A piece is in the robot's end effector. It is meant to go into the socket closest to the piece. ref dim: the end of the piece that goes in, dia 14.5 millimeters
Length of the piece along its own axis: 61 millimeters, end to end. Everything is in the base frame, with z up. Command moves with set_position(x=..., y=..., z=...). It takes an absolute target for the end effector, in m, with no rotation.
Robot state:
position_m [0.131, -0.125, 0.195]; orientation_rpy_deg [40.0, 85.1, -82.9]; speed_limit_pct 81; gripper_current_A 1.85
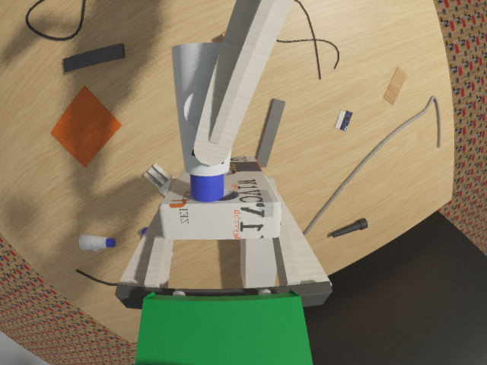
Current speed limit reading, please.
81%
